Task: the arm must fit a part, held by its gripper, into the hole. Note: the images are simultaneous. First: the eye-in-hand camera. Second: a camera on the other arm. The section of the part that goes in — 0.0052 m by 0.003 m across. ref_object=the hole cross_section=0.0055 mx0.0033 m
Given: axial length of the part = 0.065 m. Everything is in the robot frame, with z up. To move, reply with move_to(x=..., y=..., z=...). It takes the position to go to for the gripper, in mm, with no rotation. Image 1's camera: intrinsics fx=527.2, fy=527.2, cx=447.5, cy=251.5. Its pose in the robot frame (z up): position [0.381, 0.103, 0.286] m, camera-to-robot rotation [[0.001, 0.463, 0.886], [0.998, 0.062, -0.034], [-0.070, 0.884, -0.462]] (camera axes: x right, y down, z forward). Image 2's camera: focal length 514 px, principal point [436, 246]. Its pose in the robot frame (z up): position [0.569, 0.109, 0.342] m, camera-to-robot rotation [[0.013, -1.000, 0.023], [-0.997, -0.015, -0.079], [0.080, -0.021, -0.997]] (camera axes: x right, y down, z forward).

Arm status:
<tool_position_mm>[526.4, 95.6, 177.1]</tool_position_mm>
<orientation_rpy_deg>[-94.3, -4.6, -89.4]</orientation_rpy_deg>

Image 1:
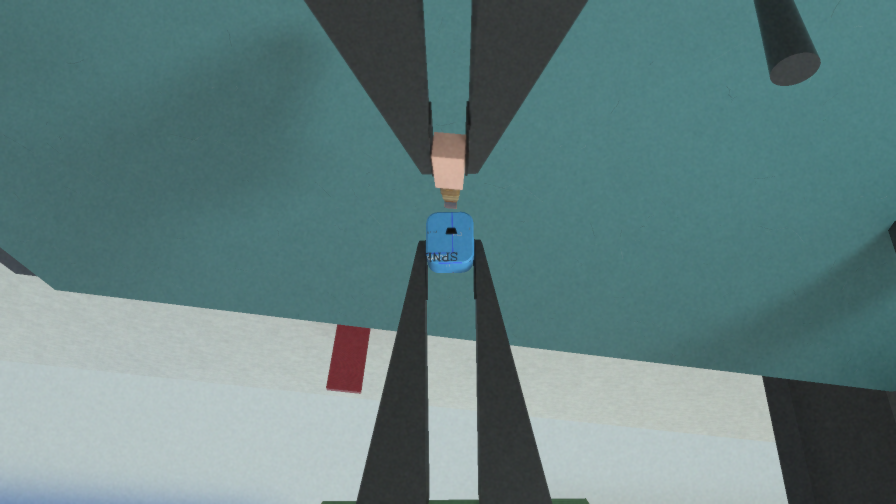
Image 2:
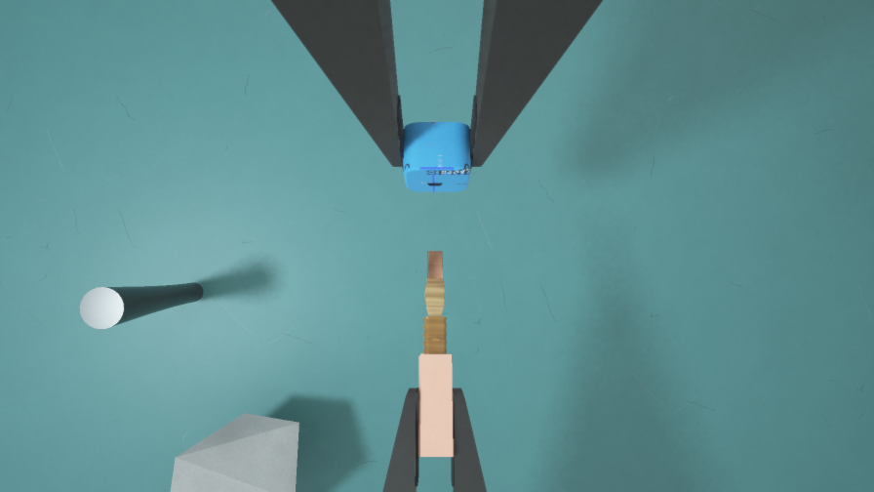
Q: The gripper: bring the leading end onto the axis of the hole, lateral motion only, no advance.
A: move_to(x=526.9, y=95.8, z=180.0)
